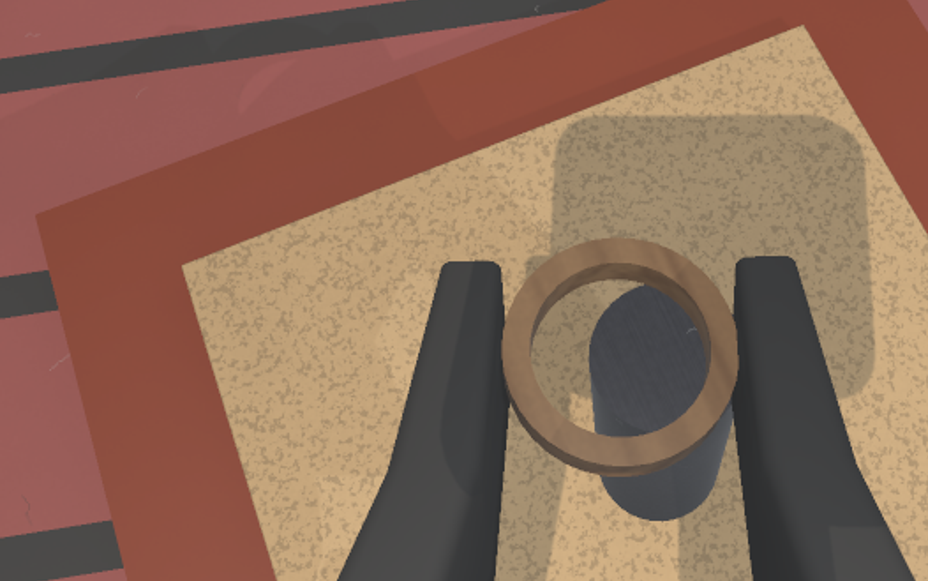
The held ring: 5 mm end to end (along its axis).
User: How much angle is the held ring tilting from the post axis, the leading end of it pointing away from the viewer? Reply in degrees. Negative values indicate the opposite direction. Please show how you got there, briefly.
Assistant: If it were straight, the held ring would be seen about 17° from end-on
It's seen about 18° from end-on
Its tail end leans 18 - 17 = 1° away from the viewer, so its leading end points toward the viewer
Final answer: -1
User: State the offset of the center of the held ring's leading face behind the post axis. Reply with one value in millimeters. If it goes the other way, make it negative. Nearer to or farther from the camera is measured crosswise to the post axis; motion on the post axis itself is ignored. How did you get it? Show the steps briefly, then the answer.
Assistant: Leading end at (618, 361), post at (667, 356)
Gap along the axis ≈ 11.5 mm
Pushed straight on, it lands at (618, 390)
Its miss has a component of 36.8 px toward the viewer
Scale that way ≈ 8.0 px/mm
Offset = 36.8 / 8.0 = 4.6 mm
Final answer: -4.6
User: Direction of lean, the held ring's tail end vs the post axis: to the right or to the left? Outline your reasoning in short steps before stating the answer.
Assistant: Leading end at (618, 361)
10 mm back along its center line: (623, 332)
If it were straight, that would be at (617, 333)
The difference has a component of 5.8 px to the right
At about 9.46 px/mm, that's 5.8 / 9.46 = 0.6 mm
Its tail end leans asin(0.6 / 10) = 3° that way, so its leading end points to the left
Final answer: right
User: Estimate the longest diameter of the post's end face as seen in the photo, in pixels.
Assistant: 159 px
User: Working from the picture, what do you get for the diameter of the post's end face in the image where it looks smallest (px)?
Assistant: 152 px
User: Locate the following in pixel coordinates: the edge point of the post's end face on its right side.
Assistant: (747, 359)
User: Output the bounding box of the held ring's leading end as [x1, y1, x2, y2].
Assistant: [503, 255, 732, 477]
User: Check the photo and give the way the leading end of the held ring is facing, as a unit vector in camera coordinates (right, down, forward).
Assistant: [-0.04, 0.45, 0.89]
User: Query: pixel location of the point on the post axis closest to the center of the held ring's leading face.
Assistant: (670, 325)
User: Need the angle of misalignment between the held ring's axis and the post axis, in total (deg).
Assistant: 4°
